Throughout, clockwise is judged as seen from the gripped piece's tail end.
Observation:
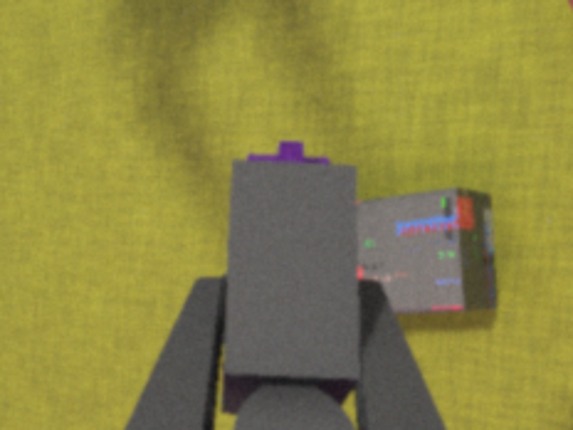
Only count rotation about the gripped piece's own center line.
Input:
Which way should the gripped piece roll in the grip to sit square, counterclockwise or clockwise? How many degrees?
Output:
Counterclockwise, 5 deg
